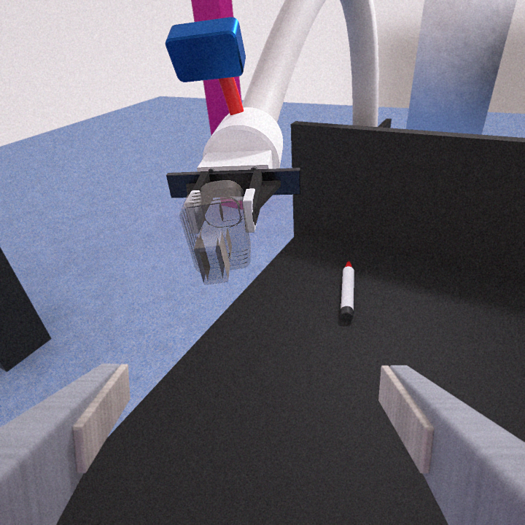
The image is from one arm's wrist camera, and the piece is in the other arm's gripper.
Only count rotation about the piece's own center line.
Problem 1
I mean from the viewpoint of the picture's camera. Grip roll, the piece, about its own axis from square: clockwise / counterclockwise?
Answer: counterclockwise
